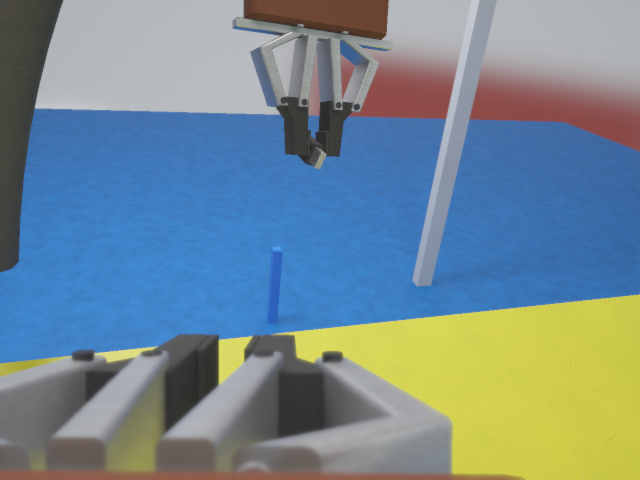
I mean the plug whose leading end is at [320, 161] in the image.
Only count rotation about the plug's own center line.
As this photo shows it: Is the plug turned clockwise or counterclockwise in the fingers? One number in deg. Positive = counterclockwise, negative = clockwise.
-15
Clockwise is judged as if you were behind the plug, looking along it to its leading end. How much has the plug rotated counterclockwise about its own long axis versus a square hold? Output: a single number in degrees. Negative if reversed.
15
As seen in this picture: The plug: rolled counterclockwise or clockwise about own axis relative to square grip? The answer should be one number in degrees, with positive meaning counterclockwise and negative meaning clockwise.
-15
